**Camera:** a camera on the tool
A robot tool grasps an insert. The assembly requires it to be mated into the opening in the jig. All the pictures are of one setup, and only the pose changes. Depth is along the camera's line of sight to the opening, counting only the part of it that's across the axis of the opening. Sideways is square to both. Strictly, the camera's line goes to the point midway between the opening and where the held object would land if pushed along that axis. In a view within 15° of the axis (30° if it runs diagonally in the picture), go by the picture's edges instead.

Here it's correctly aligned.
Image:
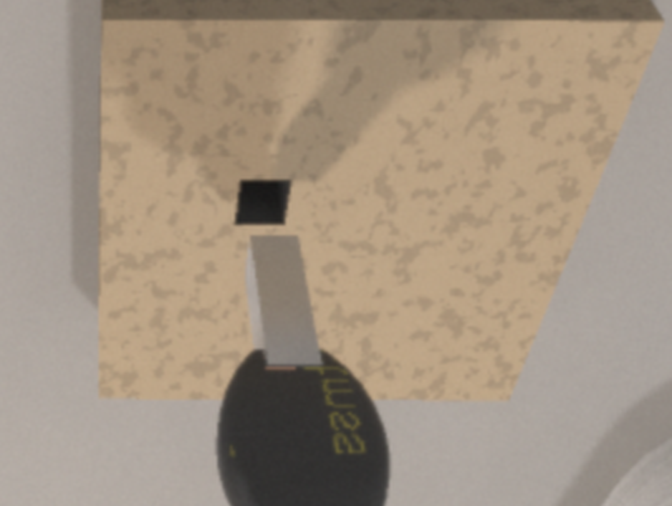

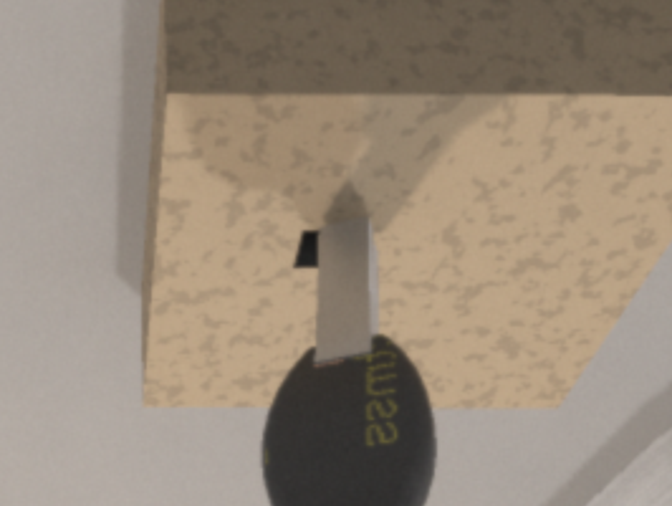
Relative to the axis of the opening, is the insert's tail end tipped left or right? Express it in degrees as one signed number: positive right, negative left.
-5
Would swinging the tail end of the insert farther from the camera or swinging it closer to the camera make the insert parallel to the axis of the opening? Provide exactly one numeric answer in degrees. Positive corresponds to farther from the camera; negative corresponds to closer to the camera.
11
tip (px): (348, 239)
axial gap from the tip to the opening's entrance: 1.3 mm

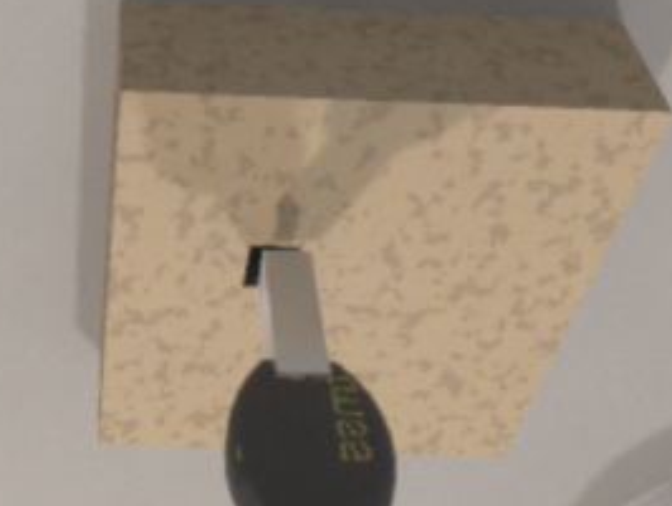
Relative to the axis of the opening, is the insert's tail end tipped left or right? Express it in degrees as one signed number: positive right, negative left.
-1
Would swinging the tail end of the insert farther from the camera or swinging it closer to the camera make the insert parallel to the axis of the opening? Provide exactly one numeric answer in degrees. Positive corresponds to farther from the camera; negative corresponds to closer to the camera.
3
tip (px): (283, 270)
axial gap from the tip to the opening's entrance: 4.5 mm

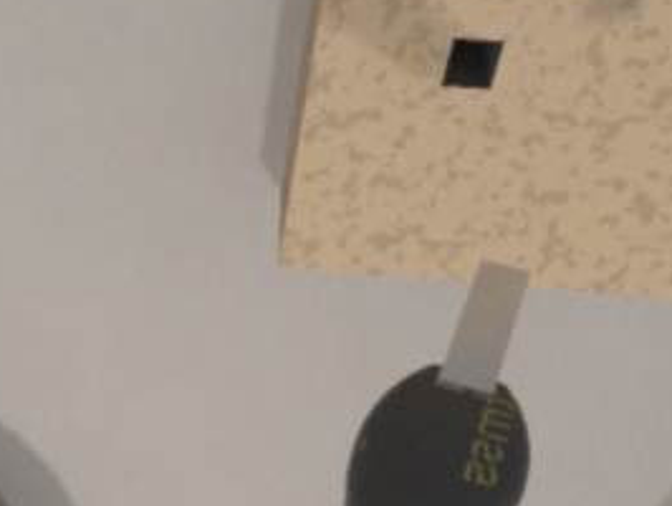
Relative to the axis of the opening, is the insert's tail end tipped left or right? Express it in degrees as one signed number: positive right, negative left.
-15
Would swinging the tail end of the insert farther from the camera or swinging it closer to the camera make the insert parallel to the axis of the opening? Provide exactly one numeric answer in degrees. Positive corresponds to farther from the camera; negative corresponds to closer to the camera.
7
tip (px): (499, 284)
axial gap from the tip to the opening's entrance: 27.7 mm

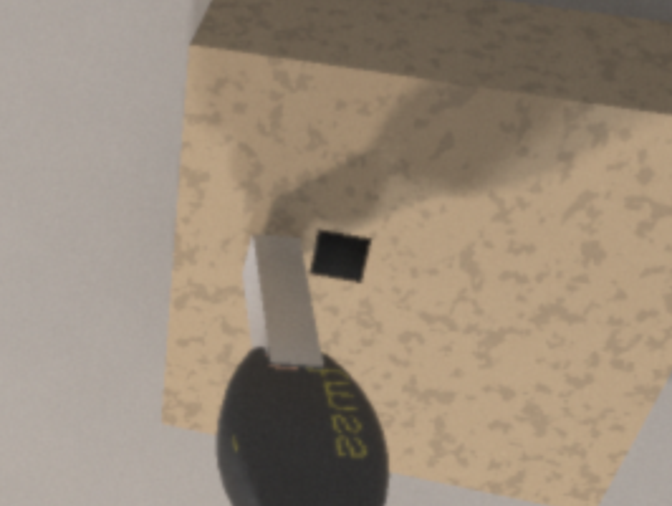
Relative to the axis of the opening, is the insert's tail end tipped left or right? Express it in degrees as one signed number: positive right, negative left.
16
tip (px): (270, 254)
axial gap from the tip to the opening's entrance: 2.6 mm

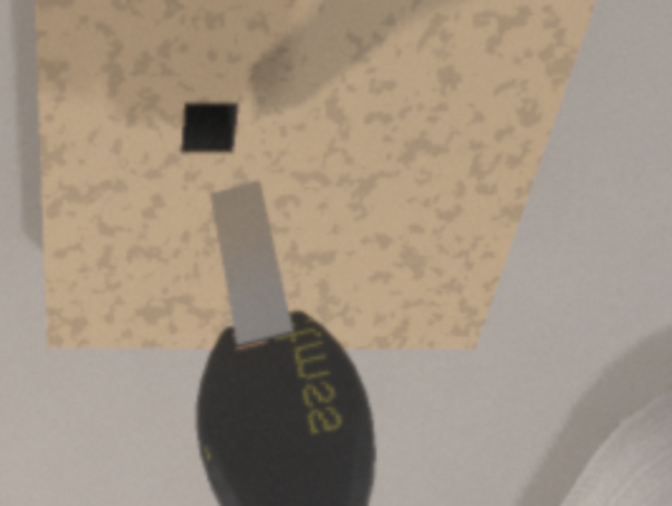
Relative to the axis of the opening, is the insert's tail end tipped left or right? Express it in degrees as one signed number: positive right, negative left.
2
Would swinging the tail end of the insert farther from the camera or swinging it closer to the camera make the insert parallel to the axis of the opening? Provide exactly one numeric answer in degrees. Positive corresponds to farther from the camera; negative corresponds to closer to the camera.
-9
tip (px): (239, 204)
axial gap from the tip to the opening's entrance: 10.9 mm

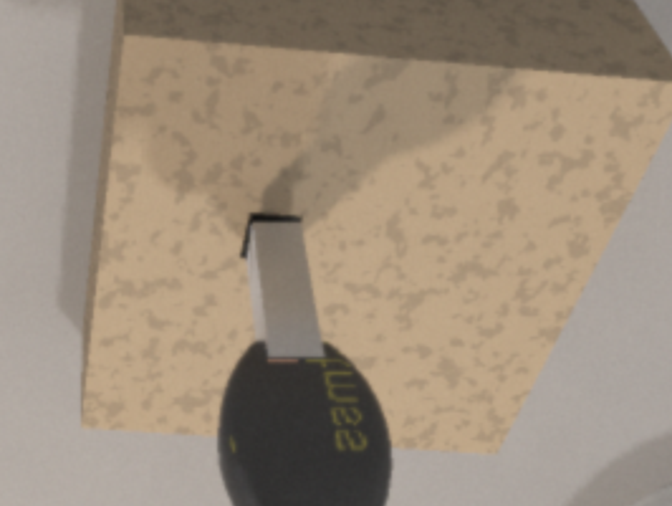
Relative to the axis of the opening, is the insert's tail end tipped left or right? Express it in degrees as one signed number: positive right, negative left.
-1
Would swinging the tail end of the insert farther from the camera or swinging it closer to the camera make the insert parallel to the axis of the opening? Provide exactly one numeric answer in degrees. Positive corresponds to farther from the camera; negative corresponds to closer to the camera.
-3
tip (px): (273, 241)
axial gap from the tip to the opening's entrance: 2.7 mm

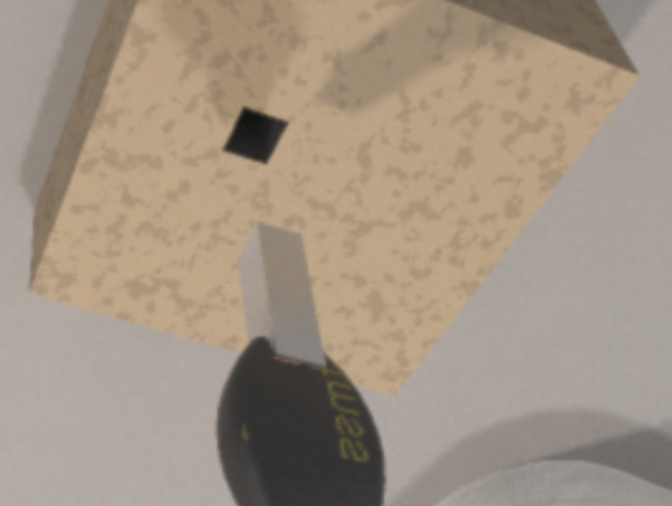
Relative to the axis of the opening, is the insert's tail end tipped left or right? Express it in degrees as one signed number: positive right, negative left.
0
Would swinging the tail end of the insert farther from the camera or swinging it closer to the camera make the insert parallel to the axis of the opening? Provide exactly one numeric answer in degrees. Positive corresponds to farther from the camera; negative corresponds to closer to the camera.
-1
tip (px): (268, 245)
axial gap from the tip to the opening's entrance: 17.0 mm
